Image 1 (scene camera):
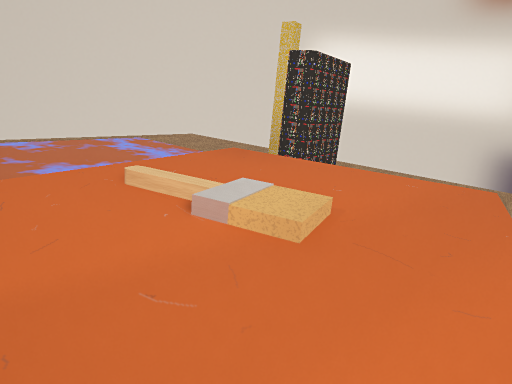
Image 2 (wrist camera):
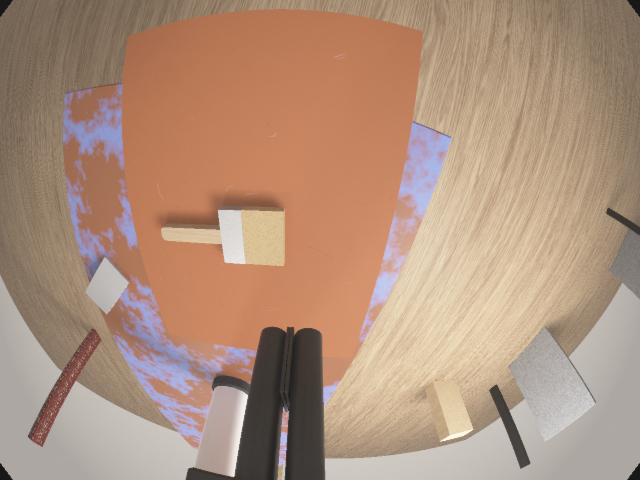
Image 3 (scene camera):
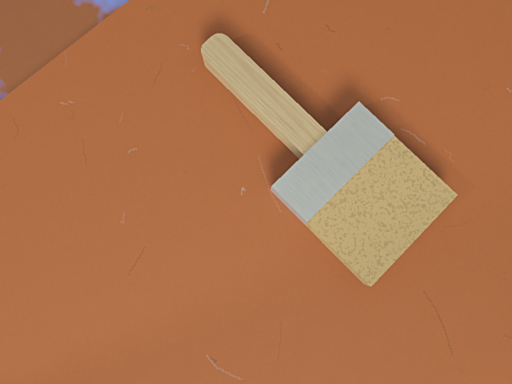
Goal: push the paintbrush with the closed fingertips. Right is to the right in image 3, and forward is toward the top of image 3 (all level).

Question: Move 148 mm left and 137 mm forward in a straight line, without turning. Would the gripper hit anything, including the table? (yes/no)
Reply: no
